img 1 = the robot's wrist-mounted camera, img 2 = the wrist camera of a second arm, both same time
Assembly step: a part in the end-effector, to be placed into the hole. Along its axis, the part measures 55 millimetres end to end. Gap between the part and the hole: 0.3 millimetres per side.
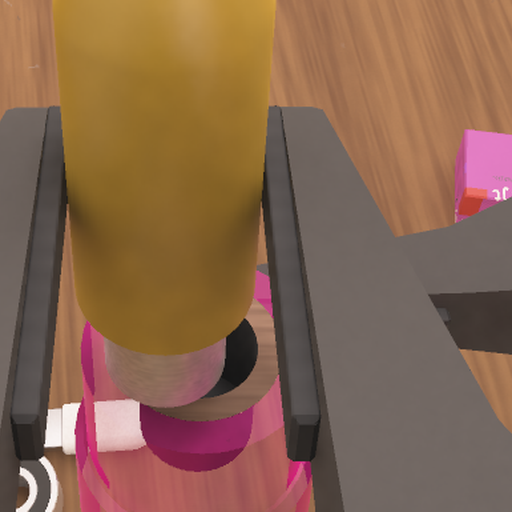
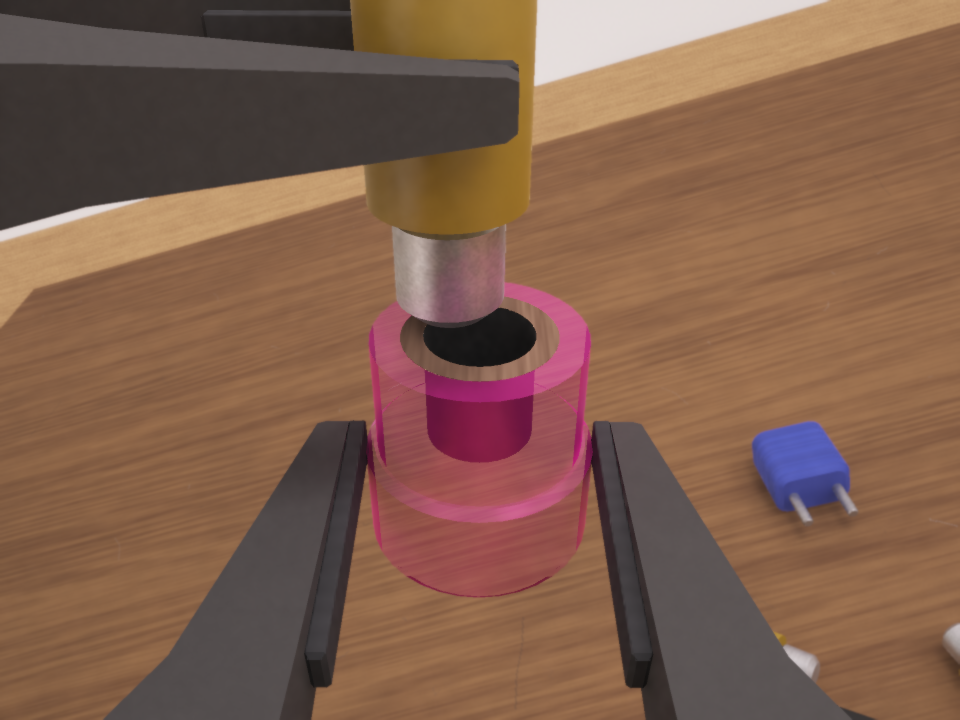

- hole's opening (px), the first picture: [197, 346]
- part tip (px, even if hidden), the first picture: [165, 365]
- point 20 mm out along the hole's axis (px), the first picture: [201, 220]
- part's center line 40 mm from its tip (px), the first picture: [164, 77]
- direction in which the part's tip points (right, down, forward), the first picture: [0.01, 0.80, 0.60]
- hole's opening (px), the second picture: [479, 334]
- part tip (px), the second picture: [450, 308]
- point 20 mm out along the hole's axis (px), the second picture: [480, 171]
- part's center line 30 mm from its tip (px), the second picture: [445, 47]
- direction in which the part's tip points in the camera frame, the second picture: [0.00, 0.83, 0.56]
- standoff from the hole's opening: 1.4 mm
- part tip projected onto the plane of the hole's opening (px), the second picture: [450, 318]
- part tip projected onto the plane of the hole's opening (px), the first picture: [165, 373]

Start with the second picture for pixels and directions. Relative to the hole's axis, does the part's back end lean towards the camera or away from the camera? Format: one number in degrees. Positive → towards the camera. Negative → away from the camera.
0

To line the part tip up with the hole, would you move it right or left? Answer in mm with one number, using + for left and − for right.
-3.4

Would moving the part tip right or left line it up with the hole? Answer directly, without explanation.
right

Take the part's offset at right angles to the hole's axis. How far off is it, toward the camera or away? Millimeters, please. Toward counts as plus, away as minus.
-3.7 mm

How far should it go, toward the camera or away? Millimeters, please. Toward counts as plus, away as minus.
+3.7 mm
